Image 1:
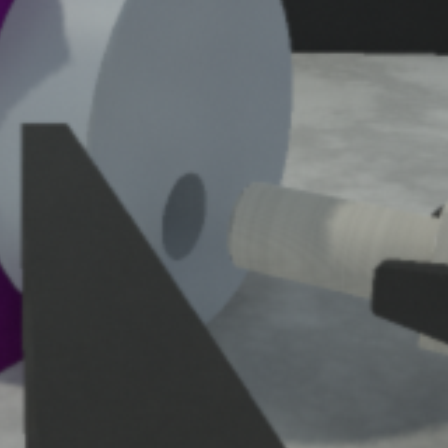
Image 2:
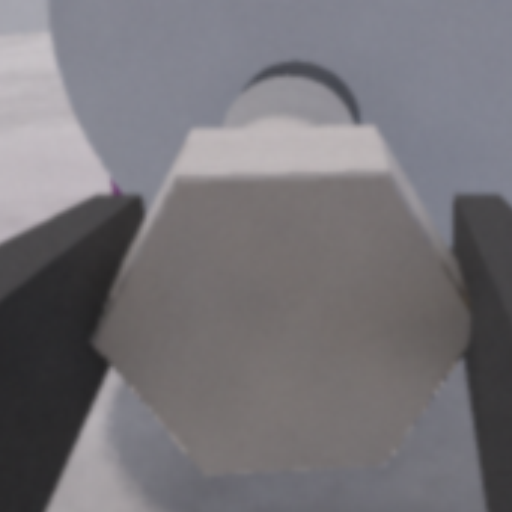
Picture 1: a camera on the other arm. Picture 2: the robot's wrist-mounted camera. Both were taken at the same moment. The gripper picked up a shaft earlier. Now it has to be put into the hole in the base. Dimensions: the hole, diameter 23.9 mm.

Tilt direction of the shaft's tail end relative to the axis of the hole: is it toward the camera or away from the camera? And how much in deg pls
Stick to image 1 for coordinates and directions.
4 degrees away

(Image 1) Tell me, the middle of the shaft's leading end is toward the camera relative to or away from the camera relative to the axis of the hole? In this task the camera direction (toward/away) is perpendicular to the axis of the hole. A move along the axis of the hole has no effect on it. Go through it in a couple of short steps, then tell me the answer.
Image 1: leading end at (241, 223), hole at (184, 216)
Image 2: leading end at (289, 139), hole at (297, 124)
Let g be the gap along the axis, d the offset away from image 1's camera, and s the offset downward in image 1
s ≈ -1.4 mm
In image 1 it looks 14.8 mm out along the axis: 0.88 g + 0.47 d = 14.8
In image 2 it looks -0.8 mm across the axis (right is positive): 0.99 d - 0.12 s = -0.8
Solving: g = 17.3 mm, d = -1.0 mm
So: toward

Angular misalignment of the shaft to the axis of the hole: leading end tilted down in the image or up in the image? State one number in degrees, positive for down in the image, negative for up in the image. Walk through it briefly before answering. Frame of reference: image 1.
Leading end at (241, 223)
30 mm back along its center line: (351, 247)
If it were straight, that would be at (349, 245)
The difference has a component of 1.0 px down in the image
At about 4.09 px/mm, that's 1.0 / 4.09 = 0.2 mm
Its tail end leans asin(0.2 / 30) = 0° that way
So: 0

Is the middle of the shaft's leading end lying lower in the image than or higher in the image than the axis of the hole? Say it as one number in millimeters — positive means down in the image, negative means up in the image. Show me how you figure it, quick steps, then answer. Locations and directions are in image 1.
Leading end at (241, 223), hole at (184, 216)
Gap along the axis ≈ 17.2 mm
Pushed straight in, it lands at (184, 211)
Its miss has a component of 5.4 px up in the image
Scale that way ≈ 3.75 px/mm
Offset = 5.4 / 3.75 = 1.4 mm
So: -1.4
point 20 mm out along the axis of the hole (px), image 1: (251, 230)
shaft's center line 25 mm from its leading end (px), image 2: (289, 188)
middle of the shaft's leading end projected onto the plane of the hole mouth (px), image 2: (295, 116)

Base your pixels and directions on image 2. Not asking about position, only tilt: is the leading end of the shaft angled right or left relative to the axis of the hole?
left

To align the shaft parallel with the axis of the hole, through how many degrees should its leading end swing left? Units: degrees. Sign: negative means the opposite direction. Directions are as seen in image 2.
-4
